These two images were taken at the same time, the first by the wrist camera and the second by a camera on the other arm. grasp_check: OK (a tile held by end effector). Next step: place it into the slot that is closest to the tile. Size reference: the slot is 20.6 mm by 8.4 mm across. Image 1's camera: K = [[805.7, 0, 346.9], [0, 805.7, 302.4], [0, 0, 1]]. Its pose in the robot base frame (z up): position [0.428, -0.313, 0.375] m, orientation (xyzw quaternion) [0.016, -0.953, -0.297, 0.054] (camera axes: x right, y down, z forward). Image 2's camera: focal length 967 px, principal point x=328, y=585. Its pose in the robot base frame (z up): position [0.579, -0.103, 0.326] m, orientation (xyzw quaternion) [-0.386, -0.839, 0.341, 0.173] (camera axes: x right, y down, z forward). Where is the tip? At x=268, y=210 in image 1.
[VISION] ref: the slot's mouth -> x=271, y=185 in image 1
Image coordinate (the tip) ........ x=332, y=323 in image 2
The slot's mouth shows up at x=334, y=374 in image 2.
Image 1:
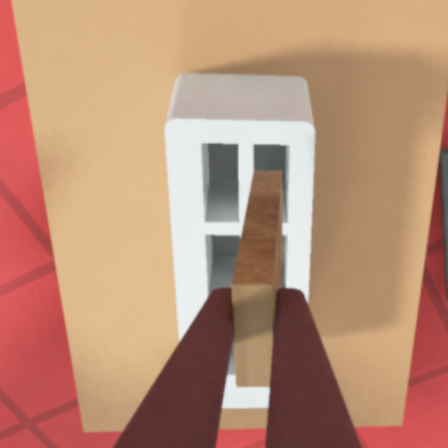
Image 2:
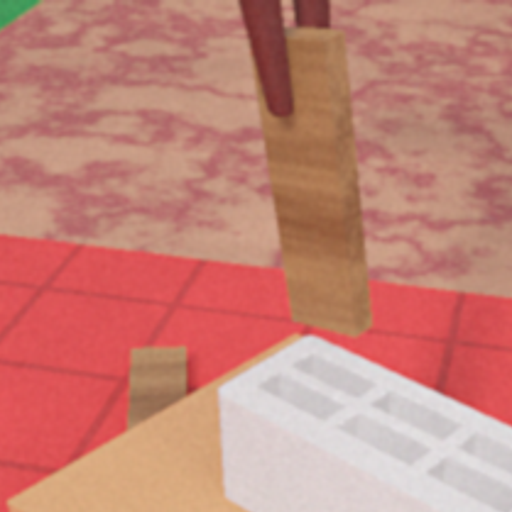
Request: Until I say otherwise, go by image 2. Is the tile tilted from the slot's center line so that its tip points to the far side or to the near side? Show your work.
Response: If it were straight, the tile would be seen about 60° from end-on
It's seen about 63° from end-on
Its back end leans 63 - 60 = 3° to the far side, so its tip points to the near side
Answer: Near side

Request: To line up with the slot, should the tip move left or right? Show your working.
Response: Tip at x=332, y=323, slot at x=334, y=374
Gap along the axis ≈ 13.6 mm
Pushed straight in, it lands at x=330, y=375
Its miss has a component of 3.8 px left
Scale that way ≈ 4.23 px/mm
Offset = 3.8 / 4.23 = 0.9 mm
Answer: Right

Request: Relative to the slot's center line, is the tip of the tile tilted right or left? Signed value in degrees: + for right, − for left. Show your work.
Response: Tip at x=332, y=323
50 mm back along its center line: x=301, y=85
If it were straight, that would be at x=339, y=87
The difference has a component of 38.5 px left
At about 5.24 px/mm, that's 38.5 / 5.24 = 7.3 mm
Its back end leans asin(7.3 / 50) = 8° that way, so its tip points right
Answer: 8

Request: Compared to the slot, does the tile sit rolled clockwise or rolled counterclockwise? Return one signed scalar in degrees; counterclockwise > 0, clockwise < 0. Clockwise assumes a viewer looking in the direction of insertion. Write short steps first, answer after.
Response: Across its tip, its midline runs from x=300, y=315 to x=364, y=332
Matched to the slot, that would run from x=301, y=314 to x=363, y=332
So it's rolled about 2° counterclockwise
Answer: 2
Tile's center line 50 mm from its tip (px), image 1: x=256, y=311
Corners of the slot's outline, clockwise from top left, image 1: x=253, y=144, x=290, y=144, x=288, y=223, x=254, y=222
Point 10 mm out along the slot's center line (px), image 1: x=272, y=204
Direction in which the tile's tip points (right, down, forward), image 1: [-0.05, -0.44, 0.90]
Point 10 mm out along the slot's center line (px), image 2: x=335, y=336
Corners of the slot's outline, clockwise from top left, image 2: x=289, y=365, x=312, y=351, x=379, y=383, x=357, y=398
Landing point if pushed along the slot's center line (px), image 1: x=267, y=183
